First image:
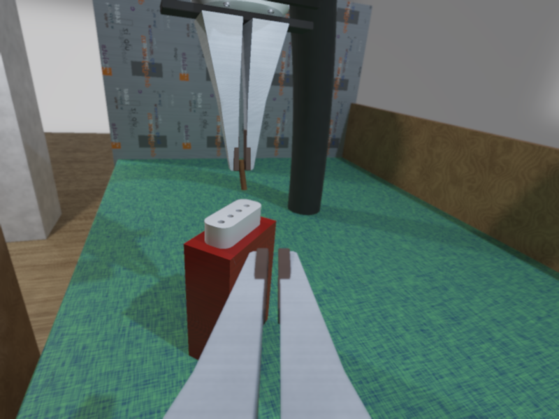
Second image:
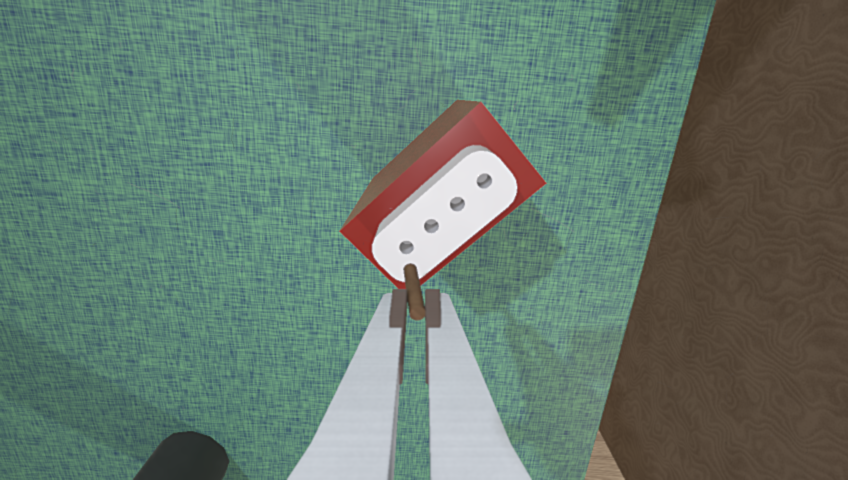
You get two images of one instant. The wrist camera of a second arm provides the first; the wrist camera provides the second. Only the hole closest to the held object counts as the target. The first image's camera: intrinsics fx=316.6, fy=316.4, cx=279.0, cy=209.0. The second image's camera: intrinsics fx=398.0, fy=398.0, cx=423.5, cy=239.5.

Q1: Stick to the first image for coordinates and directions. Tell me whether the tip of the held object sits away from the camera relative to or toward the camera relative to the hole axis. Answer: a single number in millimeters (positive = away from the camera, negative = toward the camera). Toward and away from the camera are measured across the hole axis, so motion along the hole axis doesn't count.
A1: 2

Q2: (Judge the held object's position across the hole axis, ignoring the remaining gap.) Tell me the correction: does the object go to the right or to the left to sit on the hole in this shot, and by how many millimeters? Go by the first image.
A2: To the right, 3 millimeters

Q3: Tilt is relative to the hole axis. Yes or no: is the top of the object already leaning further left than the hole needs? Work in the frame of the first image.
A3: yes

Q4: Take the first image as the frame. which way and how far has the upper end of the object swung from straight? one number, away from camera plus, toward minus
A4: +5°
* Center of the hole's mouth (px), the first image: (246, 205)
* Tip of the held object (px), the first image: (244, 189)
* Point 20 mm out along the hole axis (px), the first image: (247, 185)
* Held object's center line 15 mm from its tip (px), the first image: (242, 173)
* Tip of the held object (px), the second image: (410, 269)
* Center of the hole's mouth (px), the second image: (406, 247)
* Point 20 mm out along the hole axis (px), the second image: (404, 267)
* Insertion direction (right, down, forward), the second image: [0.00, -0.34, 0.94]
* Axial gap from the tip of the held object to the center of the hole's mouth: 15 mm
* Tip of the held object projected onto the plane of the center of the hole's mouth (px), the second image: (411, 254)
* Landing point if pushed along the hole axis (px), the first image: (243, 204)

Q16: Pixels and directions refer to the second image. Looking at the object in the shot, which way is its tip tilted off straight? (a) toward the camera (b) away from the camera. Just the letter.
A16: a

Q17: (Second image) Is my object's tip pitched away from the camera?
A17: No.
